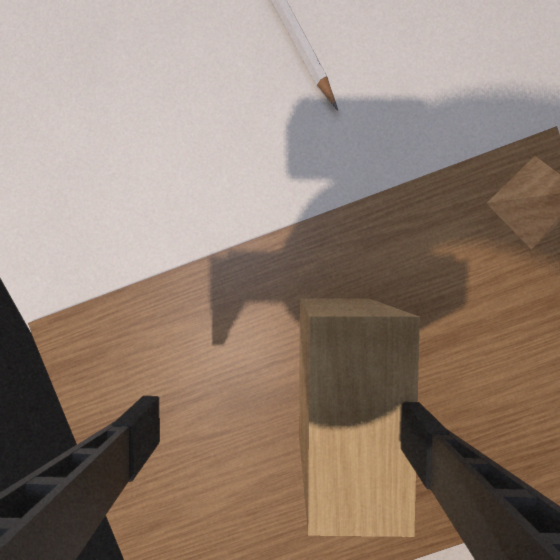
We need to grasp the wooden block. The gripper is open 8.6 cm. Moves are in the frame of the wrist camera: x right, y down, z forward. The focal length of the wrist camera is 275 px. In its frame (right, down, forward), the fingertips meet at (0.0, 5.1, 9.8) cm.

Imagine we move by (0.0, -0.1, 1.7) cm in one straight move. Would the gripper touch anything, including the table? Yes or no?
Yes

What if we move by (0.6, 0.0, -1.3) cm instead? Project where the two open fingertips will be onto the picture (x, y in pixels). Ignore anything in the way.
(161, 440) and (438, 447)

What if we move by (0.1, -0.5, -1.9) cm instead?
(136, 435) and (434, 443)

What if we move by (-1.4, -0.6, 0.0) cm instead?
(121, 403) and (362, 409)

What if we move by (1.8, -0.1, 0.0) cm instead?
(209, 416) and (450, 422)

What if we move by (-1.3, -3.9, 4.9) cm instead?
(176, 300) and (337, 303)

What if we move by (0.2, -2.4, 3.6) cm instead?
(197, 334) and (372, 337)

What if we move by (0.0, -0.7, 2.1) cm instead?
(180, 378) and (379, 383)
